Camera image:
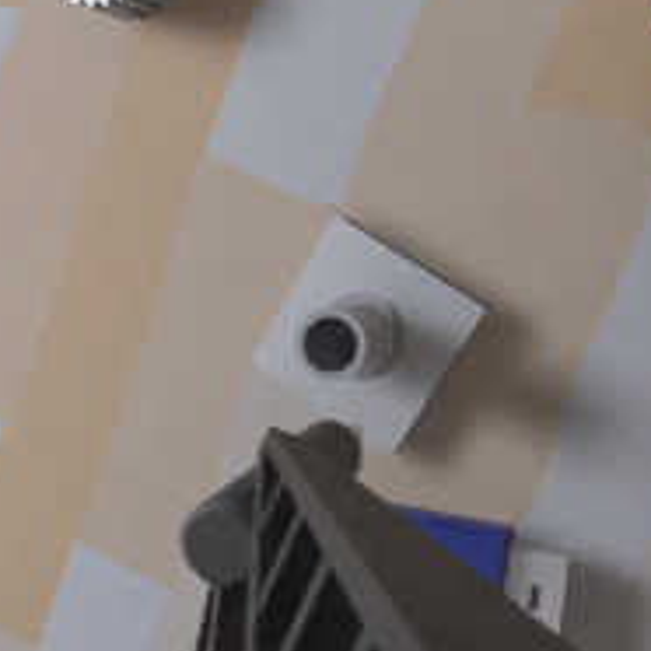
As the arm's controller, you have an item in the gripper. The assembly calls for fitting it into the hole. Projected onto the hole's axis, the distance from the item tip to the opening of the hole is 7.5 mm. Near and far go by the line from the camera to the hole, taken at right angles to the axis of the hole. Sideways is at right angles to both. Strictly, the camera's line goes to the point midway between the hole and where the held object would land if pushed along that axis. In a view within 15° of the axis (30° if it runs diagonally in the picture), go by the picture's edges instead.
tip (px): (358, 428)
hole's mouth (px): (330, 344)
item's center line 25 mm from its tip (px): (319, 461)
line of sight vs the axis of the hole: 18°
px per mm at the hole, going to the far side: 5.4
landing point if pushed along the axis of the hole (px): (370, 422)
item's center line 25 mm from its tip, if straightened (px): (312, 452)
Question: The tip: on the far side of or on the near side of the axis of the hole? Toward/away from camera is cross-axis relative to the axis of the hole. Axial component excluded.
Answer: near side
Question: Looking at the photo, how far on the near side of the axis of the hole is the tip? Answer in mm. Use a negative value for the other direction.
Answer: 2
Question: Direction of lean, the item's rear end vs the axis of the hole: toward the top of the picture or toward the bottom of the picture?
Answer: down
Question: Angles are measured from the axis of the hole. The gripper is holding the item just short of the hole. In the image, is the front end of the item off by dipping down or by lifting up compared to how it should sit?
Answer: up
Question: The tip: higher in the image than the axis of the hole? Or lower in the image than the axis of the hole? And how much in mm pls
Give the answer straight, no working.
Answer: 15 mm lower
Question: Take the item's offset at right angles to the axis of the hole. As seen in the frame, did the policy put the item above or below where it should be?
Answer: Below
